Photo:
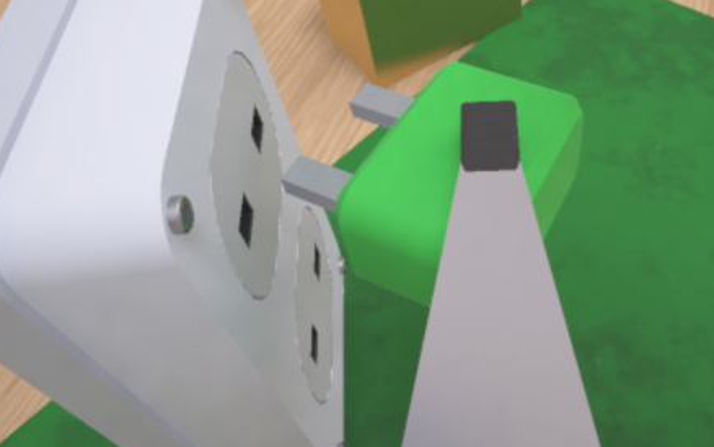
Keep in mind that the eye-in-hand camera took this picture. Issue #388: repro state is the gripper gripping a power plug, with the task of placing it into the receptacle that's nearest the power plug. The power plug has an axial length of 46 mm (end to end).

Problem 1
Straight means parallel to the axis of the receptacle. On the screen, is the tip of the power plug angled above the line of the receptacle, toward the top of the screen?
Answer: Yes
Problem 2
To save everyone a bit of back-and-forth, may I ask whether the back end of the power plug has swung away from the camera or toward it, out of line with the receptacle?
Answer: Toward
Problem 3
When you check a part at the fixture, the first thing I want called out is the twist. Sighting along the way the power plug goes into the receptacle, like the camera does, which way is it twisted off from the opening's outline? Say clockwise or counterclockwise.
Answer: clockwise
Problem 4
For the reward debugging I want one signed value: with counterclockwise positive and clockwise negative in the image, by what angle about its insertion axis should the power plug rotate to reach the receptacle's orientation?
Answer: 2°
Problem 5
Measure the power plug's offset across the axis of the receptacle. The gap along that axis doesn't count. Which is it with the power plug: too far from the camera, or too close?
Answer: Too far from the camera, 5 mm.
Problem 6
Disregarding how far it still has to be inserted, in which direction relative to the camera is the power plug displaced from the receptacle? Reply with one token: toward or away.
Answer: away
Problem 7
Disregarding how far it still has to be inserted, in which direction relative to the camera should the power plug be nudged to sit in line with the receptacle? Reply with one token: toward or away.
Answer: toward
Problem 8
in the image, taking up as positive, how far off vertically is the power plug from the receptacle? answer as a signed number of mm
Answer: +5 mm
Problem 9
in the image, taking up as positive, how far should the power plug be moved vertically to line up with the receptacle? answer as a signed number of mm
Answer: -5 mm
